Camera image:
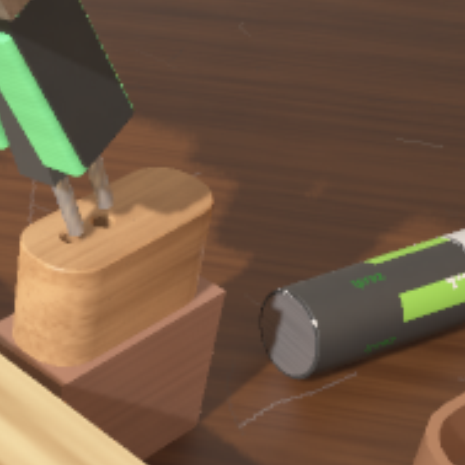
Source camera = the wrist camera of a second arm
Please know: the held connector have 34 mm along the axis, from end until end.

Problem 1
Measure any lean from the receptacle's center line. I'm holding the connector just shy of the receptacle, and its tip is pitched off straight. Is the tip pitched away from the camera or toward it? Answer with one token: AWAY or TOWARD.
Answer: AWAY
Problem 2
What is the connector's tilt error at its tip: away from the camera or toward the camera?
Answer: The tip is off by 7° away from the camera.
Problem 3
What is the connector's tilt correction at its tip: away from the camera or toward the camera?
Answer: The tip needs 7° toward the camera.
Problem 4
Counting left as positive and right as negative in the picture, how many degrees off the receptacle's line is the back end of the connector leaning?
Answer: 20°
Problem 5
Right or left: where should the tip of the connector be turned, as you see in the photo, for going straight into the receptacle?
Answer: left
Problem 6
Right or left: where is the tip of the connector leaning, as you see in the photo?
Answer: right
